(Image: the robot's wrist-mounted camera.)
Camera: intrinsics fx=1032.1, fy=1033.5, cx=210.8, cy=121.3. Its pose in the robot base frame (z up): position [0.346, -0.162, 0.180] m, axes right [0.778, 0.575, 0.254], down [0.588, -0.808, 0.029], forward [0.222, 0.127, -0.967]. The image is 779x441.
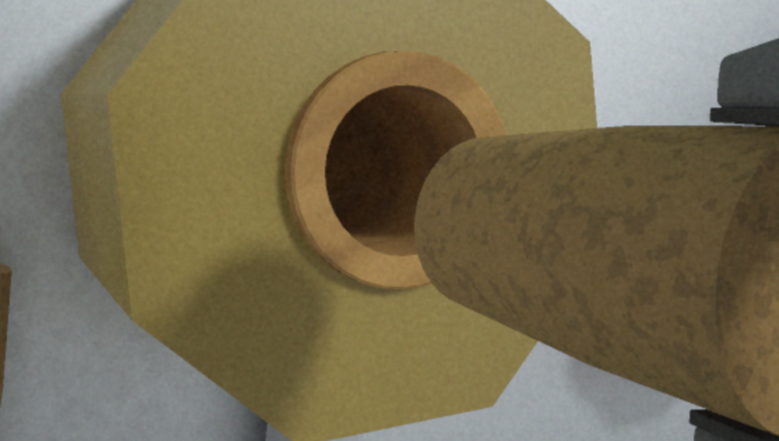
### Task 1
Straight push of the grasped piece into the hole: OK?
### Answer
No. Swing the grasped piece's rear end 11° closer to the camera, pivoting on its tip. Move the grasped piece 3.7 mm up in the image and 2.4 mm farther from the camera. Then push it straight in.
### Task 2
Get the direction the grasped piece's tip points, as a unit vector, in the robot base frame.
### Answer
[-0.15, -0.10, -0.98]
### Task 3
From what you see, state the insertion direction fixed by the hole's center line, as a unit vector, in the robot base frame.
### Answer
[0.00, 0.00, -1.00]
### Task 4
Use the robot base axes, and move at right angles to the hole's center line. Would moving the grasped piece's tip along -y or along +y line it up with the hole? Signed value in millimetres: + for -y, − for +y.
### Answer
-4.4
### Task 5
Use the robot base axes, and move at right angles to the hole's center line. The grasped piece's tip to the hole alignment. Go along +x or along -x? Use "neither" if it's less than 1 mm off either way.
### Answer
neither
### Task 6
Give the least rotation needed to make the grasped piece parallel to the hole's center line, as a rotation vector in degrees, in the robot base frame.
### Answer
[6, -9, 0]
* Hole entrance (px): (405, 170)
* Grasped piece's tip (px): (483, 222)
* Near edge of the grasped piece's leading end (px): (416, 208)
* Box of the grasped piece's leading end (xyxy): [414, 137, 548, 306]
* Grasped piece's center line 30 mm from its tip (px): (764, 272)
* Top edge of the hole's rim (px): (421, 86)
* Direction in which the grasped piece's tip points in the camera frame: [-0.43, -0.03, 0.90]
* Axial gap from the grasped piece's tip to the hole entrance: 24.3 mm
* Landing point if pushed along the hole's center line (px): (381, 197)
